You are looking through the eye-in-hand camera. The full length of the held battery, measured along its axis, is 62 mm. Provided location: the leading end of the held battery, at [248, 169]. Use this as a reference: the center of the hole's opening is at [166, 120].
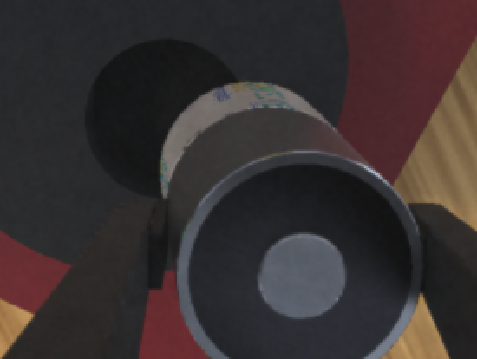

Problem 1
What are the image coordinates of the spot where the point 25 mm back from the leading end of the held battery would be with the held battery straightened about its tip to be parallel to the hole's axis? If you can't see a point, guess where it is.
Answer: [259, 204]
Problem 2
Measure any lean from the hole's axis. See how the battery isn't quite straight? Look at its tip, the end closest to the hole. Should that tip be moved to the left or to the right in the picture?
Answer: Right
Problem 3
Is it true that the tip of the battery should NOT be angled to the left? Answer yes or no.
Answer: yes
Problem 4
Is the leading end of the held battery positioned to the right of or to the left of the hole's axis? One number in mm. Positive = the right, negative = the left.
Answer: 15.5
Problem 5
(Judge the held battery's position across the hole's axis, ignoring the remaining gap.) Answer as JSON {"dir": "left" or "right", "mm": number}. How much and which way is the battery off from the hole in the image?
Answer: {"dir": "right", "mm": 15.5}
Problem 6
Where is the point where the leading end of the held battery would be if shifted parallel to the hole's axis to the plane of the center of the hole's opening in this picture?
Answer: [240, 140]
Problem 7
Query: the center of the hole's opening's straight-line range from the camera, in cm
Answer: 22.8 cm
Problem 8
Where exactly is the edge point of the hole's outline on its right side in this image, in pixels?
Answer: [247, 119]
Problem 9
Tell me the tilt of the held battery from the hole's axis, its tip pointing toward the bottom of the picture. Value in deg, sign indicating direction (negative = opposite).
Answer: 0
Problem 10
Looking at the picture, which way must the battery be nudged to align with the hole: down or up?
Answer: Up
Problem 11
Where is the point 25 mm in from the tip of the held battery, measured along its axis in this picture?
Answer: [266, 204]
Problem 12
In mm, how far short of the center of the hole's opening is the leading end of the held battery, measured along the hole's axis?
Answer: Can't tell exactly when looking along the axis: probably 10 to 34 mm. A side view would help.
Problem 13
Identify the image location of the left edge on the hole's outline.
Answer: [84, 120]
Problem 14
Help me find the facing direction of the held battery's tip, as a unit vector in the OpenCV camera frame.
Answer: [-0.09, -0.19, 0.98]
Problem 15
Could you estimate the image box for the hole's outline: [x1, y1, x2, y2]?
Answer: [85, 39, 246, 198]
